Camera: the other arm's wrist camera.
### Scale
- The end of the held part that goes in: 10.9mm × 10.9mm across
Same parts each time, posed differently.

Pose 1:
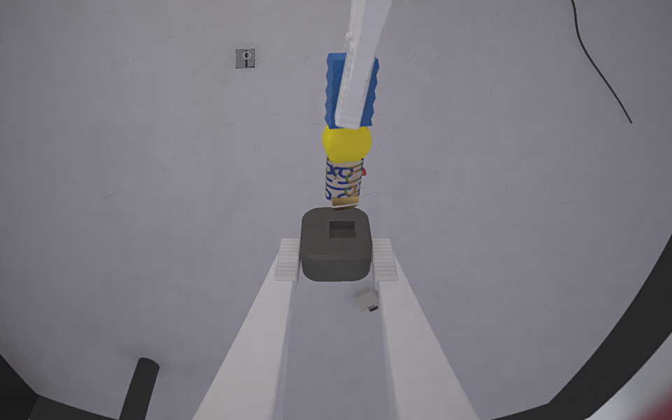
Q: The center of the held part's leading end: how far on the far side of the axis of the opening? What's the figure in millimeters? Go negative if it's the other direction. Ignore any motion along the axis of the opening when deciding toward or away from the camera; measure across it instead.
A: 2.9
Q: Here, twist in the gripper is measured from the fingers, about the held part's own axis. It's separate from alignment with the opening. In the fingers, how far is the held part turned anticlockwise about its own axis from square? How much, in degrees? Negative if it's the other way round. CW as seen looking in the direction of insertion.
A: 13
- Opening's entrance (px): [342, 228]

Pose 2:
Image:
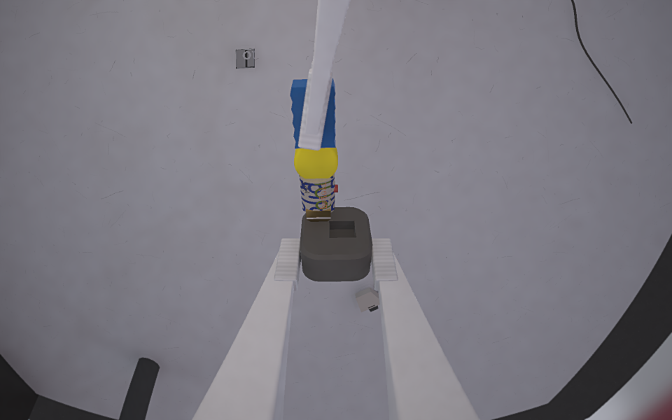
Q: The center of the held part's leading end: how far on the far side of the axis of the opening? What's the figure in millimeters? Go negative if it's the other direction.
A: 8.2
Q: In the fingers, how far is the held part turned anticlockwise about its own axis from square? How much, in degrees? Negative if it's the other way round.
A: 0
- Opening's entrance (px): [342, 228]

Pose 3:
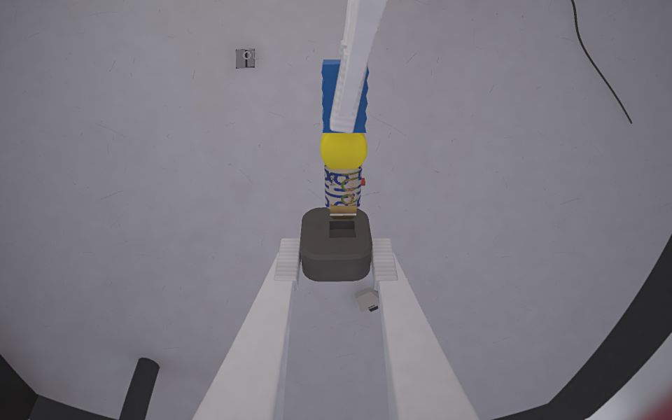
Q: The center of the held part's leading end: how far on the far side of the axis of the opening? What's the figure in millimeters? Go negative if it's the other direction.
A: 0.0
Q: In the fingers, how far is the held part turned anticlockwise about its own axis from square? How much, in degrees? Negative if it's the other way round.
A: 0
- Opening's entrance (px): [342, 228]

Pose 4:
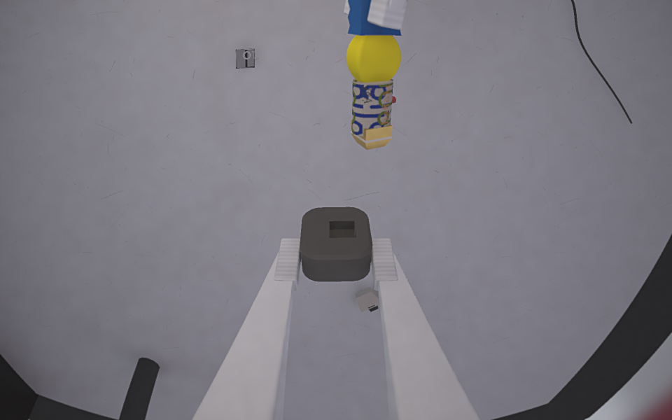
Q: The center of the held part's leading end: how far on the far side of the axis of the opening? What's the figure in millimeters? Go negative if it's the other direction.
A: -1.9
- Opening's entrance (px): [342, 228]

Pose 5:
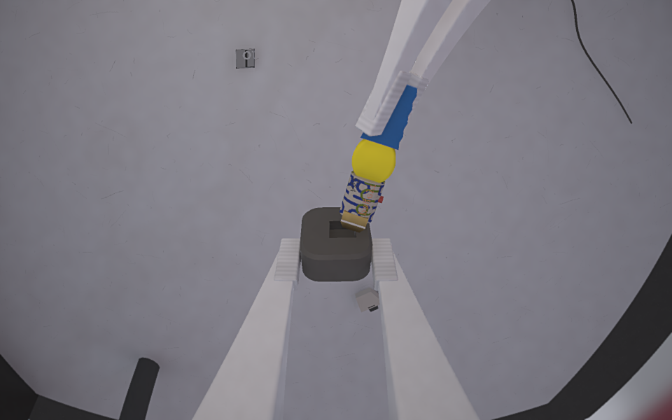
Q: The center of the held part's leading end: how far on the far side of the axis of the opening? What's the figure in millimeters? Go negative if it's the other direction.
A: -0.2
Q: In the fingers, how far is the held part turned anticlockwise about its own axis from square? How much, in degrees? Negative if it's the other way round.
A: 25
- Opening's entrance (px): [342, 228]

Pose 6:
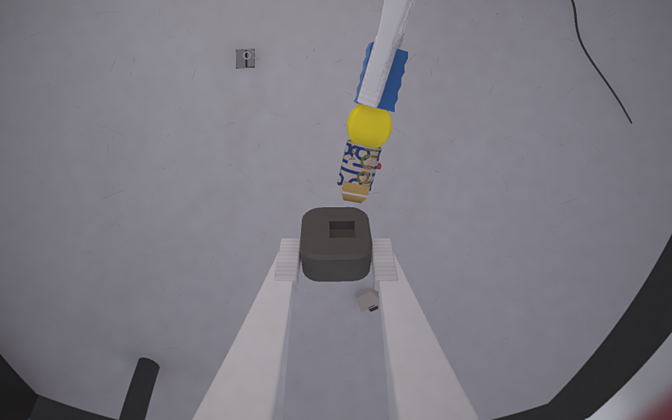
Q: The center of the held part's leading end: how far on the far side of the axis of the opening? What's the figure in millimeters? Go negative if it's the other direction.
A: 3.3
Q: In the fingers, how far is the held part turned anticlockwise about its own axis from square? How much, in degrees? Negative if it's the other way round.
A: 18
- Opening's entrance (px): [342, 228]

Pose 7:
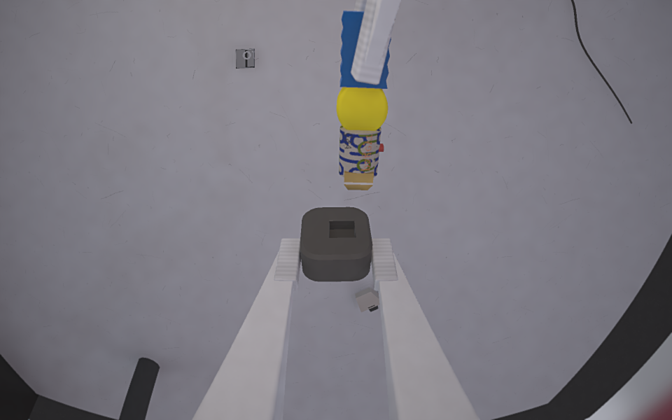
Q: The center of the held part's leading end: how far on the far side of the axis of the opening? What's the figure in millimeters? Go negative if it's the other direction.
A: -3.3
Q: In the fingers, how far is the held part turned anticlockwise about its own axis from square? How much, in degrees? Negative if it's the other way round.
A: -7
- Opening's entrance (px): [342, 228]

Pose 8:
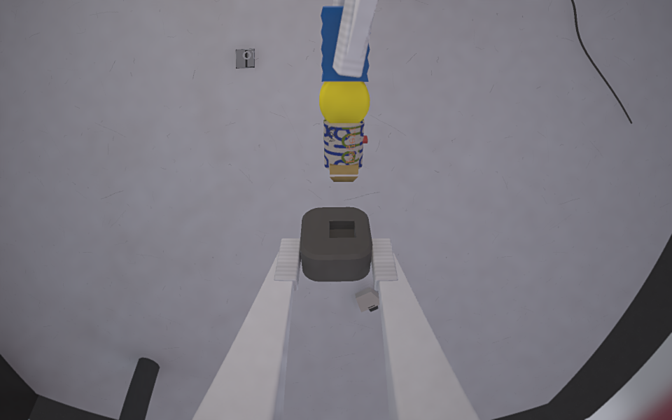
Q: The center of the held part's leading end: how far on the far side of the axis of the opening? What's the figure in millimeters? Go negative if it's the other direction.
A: 0.1
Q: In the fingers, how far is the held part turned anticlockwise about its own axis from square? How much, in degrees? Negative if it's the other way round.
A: -10
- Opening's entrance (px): [342, 228]
